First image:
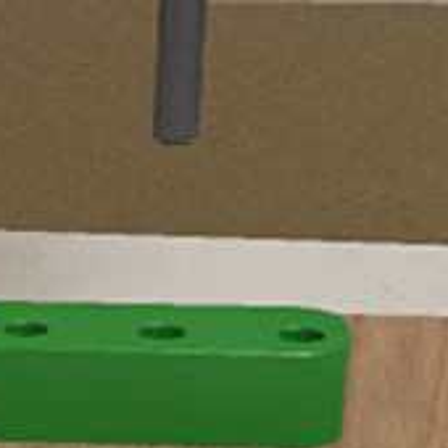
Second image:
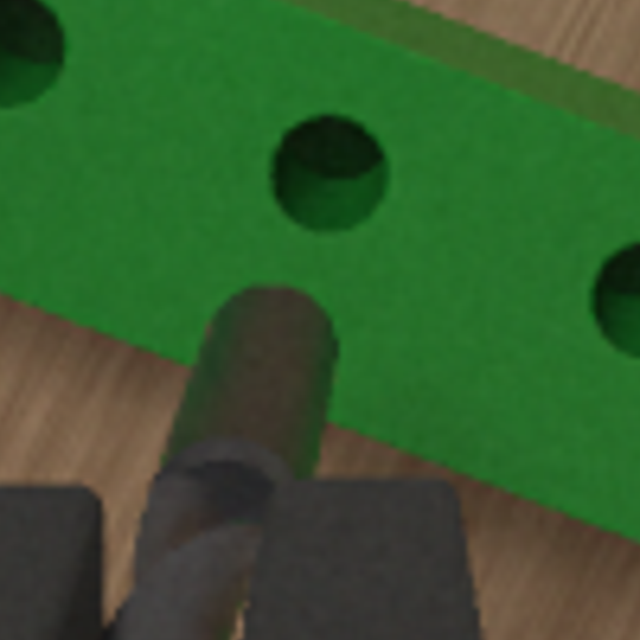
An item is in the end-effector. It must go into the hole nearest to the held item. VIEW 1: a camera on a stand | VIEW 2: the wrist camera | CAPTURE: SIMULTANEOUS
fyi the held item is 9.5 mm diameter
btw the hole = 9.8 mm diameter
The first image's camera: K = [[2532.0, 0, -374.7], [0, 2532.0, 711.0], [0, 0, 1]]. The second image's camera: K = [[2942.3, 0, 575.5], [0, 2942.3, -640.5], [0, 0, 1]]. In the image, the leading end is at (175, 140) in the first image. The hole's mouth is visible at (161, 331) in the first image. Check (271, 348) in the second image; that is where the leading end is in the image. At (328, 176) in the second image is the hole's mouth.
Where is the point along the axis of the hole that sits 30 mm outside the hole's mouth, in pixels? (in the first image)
(169, 193)
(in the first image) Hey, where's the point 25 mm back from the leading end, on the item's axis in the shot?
(182, 18)
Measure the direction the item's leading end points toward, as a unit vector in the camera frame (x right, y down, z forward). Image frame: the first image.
[0.04, 0.89, 0.46]
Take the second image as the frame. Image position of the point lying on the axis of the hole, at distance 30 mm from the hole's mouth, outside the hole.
(303, 273)
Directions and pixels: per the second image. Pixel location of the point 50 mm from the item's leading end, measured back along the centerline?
(195, 628)
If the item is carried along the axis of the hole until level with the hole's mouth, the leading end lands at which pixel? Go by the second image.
(309, 205)
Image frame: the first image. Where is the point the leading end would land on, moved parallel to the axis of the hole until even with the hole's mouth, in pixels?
(164, 327)
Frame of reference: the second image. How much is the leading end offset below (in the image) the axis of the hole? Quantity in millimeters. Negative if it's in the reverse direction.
2
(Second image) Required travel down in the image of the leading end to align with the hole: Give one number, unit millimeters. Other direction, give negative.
-2
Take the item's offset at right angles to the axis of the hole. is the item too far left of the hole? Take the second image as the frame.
yes
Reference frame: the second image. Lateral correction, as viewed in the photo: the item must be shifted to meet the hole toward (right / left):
Right
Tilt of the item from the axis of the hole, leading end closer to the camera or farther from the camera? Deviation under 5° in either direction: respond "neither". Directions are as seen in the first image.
neither
